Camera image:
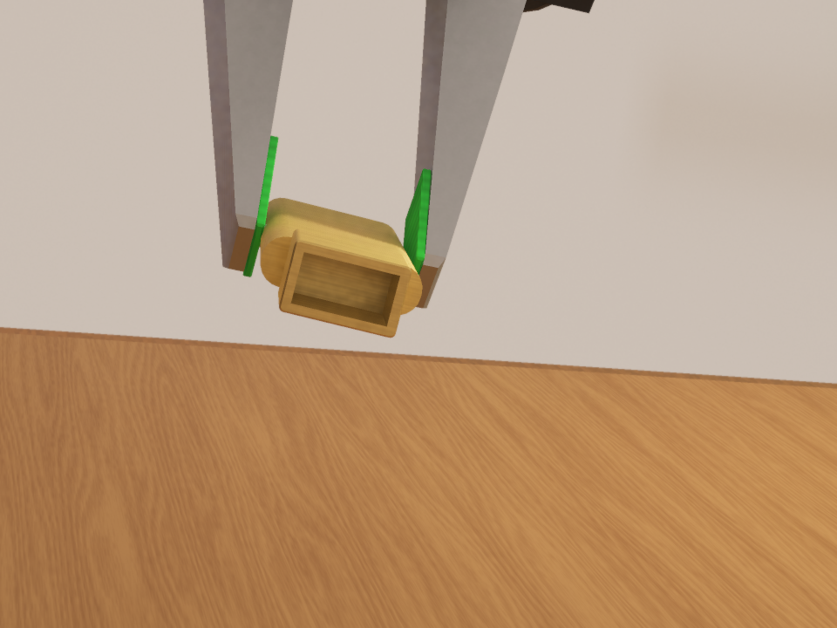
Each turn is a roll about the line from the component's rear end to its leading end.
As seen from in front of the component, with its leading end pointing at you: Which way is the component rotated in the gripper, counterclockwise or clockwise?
Clockwise
